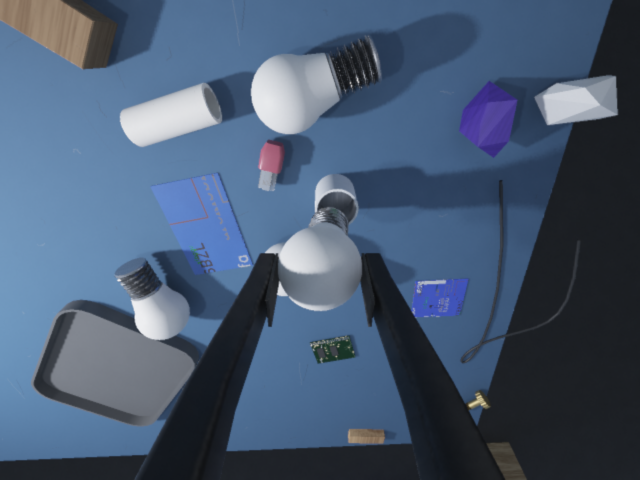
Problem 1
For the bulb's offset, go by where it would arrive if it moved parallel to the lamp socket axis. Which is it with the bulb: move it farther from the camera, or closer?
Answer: Move it closer to the camera, 5.1 mm.
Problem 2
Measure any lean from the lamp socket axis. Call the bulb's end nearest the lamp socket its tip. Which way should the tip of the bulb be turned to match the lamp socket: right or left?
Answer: Left
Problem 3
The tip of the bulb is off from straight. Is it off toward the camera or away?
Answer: away
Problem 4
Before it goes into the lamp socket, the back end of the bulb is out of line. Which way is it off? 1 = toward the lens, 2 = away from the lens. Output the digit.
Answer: 1
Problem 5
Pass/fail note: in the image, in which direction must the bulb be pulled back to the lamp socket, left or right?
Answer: Right
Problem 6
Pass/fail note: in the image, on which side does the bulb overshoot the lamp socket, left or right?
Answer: Left
